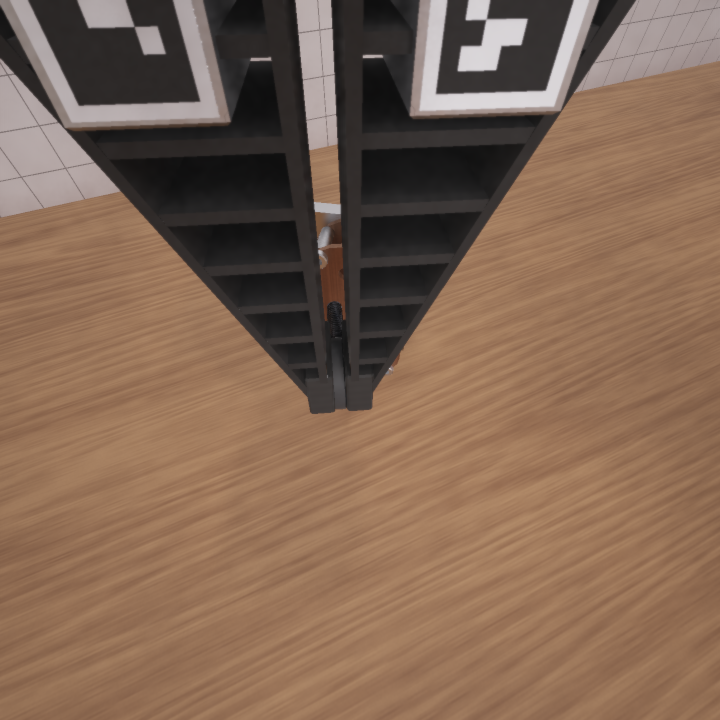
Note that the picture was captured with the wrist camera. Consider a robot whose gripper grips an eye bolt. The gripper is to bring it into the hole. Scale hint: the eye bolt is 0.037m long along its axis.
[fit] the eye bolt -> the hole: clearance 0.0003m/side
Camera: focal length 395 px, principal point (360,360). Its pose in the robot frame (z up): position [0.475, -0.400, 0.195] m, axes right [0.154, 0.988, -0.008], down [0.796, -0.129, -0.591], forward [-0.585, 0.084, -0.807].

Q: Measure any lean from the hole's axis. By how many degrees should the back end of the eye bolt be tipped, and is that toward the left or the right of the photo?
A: 14°, toward the left.
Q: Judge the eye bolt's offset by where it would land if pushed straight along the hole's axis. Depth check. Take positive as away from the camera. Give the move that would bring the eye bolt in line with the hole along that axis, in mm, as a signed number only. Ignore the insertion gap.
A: +3.2
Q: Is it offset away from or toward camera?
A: Toward
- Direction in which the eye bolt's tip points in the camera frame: [-0.09, -0.76, 0.64]
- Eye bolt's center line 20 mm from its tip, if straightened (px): (319,355)
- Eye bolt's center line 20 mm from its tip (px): (337,353)
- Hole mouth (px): (346,274)
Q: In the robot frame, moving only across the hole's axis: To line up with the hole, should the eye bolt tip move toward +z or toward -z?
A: -z
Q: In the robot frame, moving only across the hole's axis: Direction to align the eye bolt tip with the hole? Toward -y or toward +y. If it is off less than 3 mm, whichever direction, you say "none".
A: none
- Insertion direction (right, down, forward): [0.18, -0.79, 0.58]
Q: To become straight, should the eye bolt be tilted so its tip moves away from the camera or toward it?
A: It should be tilted so its tip moves toward the camera.
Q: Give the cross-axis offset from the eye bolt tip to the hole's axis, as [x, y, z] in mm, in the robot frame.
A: [-0.1, -0.2, -3.3]
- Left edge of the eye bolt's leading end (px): (326,305)
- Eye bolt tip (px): (334,306)
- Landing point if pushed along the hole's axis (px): (346,267)
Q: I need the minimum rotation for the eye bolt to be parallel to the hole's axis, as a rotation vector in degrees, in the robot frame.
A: [1, 4, -15]
